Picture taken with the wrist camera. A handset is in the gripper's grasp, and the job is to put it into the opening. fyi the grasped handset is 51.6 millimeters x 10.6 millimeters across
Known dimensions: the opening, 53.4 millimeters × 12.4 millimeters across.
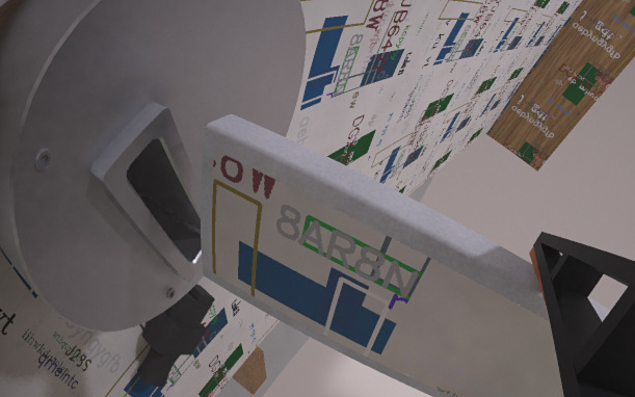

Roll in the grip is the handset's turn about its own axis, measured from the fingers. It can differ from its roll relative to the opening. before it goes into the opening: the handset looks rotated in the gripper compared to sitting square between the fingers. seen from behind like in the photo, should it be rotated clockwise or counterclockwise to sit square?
clockwise

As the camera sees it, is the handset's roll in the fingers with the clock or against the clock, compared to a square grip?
against the clock

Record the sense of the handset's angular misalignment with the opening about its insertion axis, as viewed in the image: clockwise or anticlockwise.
clockwise

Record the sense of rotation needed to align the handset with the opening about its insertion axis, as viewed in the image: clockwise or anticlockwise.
anticlockwise

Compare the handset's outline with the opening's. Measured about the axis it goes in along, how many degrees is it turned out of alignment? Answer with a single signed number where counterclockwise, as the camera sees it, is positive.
-26 degrees

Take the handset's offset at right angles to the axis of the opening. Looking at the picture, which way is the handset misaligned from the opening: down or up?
Up

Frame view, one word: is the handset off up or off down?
up
